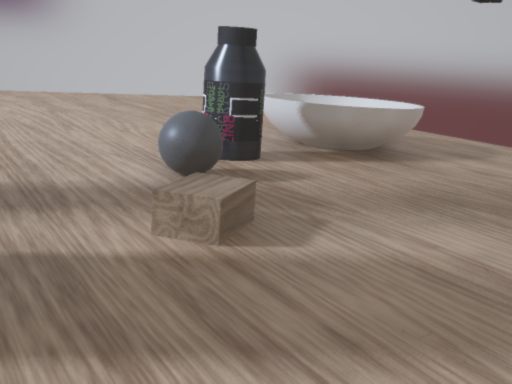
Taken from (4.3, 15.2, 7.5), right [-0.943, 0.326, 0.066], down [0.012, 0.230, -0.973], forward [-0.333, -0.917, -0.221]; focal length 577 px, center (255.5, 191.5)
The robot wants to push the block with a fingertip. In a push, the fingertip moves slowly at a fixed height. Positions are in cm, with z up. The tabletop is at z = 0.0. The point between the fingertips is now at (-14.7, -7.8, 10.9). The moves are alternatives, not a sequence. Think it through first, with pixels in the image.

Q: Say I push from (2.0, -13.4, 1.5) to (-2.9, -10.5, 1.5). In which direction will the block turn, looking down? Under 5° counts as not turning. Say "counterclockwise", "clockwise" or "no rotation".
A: Center of mass: (206, 206)
Path: (100, 175) to (213, 188)
Looking along the push, its line passes 1.4 cm left of the center of mass.
Pushing on the left turns it clockwise.
Answer: clockwise

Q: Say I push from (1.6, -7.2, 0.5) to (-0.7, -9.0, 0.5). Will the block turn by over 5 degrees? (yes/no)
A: Center of mass: (206, 206)
Path: (123, 232) to (171, 218)
Looking along the push, its line passes 0.9 cm left of the center of mass.
Pushing on the left turns it clockwise.
Answer: yes

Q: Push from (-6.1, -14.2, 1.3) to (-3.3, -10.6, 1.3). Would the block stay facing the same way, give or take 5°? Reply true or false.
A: Center of mass: (206, 206)
Path: (251, 176) to (221, 192)
The line of the push goes through the center of mass.
That leaves almost no lever to turn it.
Answer: true

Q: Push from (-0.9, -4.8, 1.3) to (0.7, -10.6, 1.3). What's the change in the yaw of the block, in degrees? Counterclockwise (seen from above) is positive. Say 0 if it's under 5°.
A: Center of mass: (206, 206)
Path: (200, 229) to (136, 193)
Looking along the push, its line passes 2.5 cm left of the center of mass.
Pushing on the left turns it clockwise.
Answer: -33
